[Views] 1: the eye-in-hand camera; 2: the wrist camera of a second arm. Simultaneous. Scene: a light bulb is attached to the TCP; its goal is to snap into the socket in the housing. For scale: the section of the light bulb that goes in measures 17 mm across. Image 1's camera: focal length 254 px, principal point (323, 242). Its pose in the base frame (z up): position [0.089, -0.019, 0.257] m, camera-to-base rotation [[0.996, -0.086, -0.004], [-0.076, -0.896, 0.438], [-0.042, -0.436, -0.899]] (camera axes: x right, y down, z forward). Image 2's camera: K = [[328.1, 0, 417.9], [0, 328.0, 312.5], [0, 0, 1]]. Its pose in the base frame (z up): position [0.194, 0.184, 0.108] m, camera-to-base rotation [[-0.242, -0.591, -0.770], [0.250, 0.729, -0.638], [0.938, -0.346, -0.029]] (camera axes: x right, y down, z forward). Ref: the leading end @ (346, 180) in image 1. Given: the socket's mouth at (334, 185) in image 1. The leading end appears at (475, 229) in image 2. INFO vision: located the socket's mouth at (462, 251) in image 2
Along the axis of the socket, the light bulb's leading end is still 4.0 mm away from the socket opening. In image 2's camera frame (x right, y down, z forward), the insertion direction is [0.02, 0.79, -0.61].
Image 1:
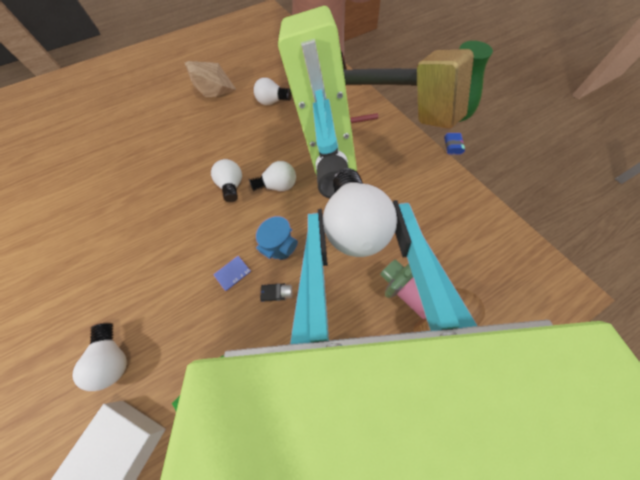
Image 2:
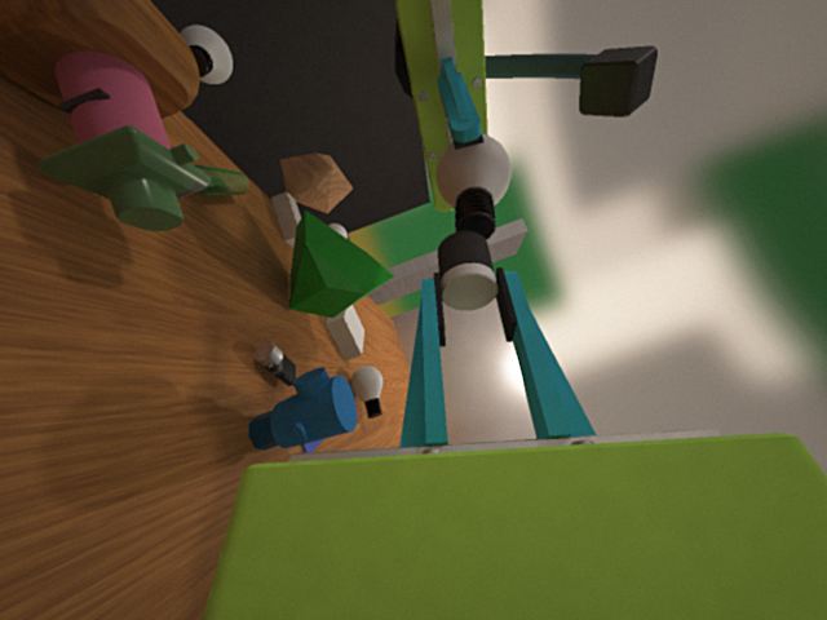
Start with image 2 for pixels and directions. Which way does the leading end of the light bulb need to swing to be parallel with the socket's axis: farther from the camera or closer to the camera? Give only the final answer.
closer

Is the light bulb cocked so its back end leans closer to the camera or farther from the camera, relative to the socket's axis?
closer

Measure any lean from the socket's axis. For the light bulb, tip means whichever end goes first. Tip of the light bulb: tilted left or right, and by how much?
Left by 6.0°

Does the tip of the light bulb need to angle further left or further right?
Further right

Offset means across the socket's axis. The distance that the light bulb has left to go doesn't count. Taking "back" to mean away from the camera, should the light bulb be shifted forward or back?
back

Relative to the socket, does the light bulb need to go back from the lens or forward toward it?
Back from the lens, 7 mm.

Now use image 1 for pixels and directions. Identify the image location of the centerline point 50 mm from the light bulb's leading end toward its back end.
(364, 238)

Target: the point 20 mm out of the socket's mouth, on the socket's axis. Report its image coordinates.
(338, 207)

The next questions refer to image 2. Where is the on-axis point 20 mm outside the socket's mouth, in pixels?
(458, 222)

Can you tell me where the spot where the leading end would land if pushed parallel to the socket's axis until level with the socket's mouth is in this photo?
(476, 236)

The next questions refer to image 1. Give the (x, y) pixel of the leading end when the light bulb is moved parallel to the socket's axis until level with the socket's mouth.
(345, 176)
